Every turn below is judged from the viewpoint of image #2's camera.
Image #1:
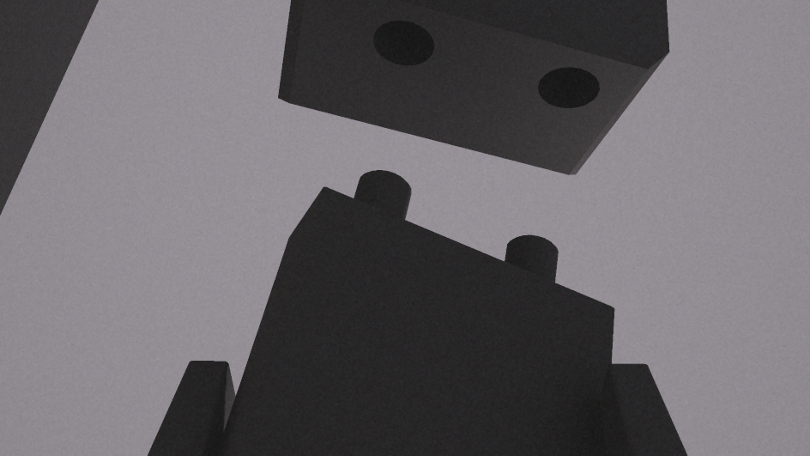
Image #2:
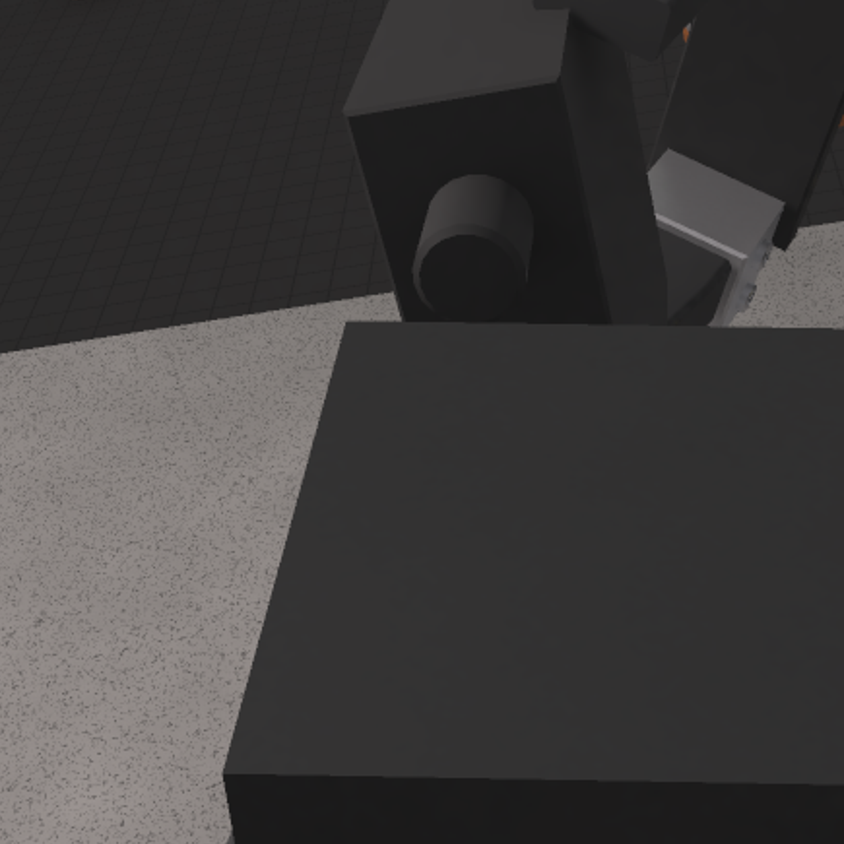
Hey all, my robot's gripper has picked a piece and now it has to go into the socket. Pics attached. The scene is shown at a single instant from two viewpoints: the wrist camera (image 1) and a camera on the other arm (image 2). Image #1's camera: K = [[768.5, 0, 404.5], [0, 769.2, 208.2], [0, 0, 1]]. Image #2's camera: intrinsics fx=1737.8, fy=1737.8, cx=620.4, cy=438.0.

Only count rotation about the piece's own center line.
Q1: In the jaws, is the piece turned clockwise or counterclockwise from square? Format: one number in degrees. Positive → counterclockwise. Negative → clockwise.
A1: 25
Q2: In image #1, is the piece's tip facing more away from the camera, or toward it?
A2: away
